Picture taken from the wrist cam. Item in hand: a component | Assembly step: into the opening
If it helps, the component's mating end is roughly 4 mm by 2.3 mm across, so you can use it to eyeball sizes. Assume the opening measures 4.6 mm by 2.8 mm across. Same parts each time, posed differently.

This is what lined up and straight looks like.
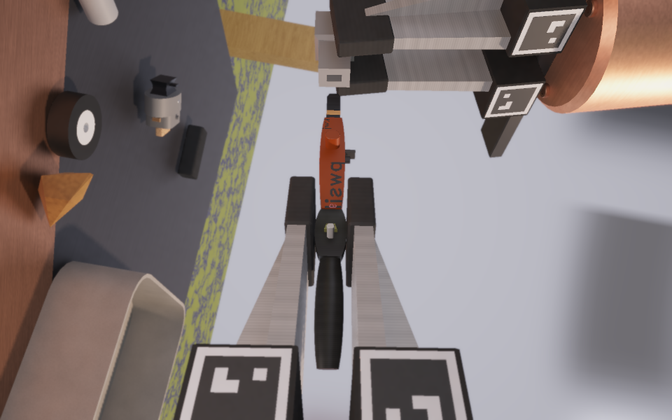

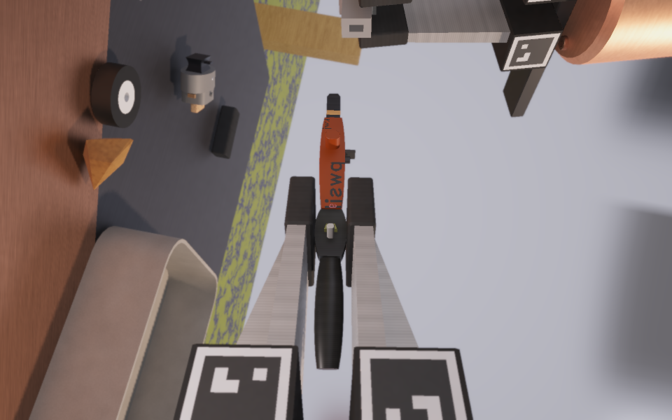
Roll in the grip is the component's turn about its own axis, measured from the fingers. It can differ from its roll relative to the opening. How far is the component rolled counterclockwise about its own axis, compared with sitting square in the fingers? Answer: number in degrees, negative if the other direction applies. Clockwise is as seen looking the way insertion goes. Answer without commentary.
0
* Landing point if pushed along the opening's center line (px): (338, 29)

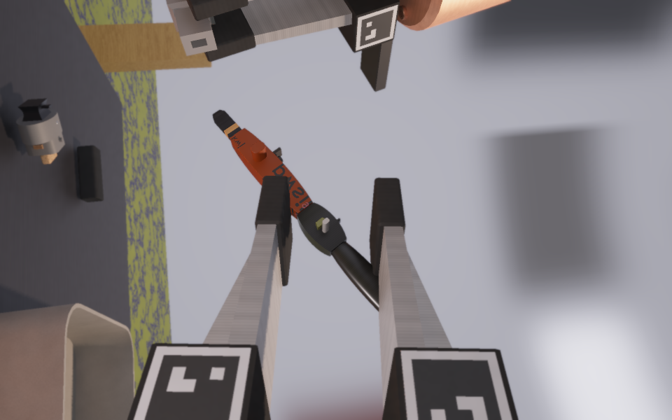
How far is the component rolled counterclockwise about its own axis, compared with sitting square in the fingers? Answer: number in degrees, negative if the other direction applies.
-2
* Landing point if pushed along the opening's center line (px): (199, 46)

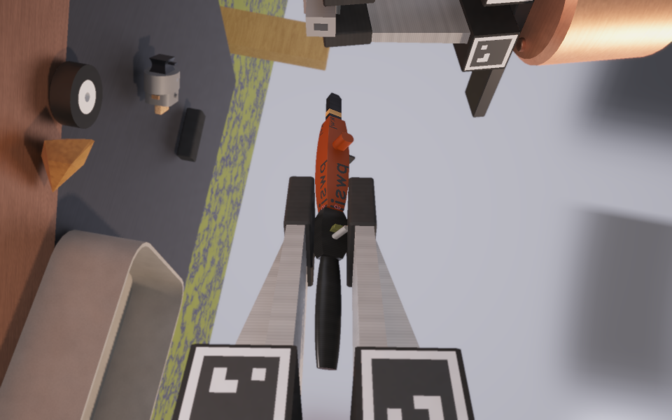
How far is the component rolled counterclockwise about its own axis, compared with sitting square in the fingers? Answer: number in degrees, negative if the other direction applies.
-29
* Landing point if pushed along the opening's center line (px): (335, 28)

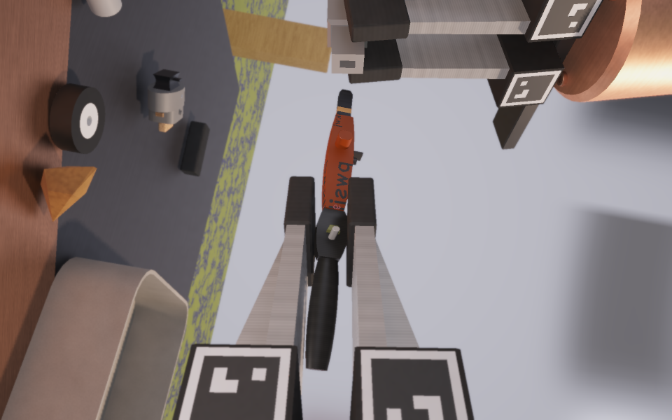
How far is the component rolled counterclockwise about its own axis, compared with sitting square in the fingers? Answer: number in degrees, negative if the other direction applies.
-10
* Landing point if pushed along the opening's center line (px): (346, 72)

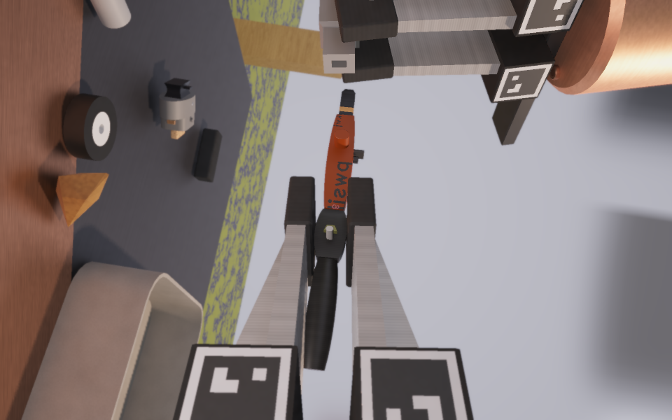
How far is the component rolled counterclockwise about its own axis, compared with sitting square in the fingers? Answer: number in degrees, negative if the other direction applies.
0
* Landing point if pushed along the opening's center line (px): (349, 64)

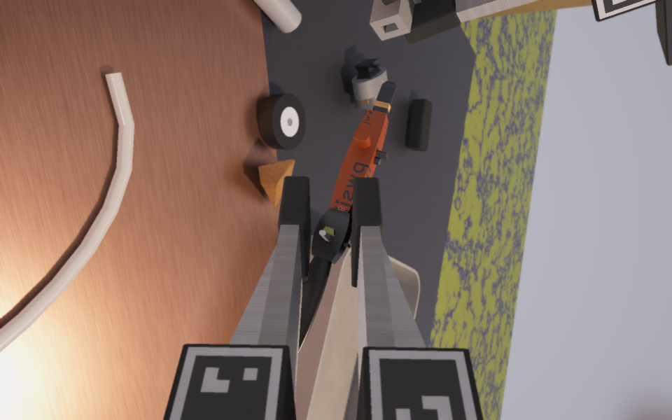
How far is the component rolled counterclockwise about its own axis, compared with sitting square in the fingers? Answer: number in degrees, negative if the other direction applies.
13
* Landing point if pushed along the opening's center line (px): (400, 26)

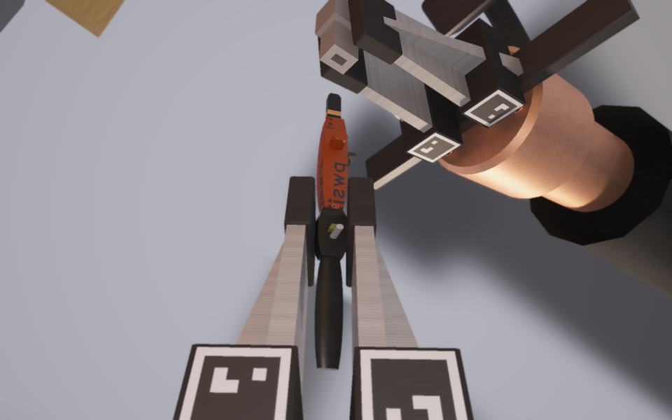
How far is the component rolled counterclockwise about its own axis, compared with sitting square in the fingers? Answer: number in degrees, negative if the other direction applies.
-16
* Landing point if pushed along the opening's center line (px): (335, 58)
